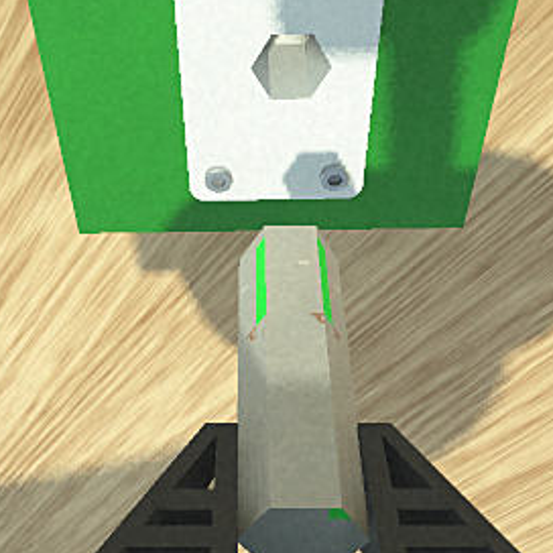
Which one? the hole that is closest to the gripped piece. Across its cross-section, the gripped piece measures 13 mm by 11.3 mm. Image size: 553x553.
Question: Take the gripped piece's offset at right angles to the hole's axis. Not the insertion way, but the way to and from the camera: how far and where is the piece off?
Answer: 2.1 mm too far from the camera
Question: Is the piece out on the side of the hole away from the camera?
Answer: Yes
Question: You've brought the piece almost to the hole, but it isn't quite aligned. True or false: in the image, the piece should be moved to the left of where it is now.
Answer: False
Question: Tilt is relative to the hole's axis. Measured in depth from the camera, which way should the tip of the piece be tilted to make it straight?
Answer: Toward the camera
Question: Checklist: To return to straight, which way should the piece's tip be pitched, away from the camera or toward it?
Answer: The tip should be pitched 3° toward the camera.
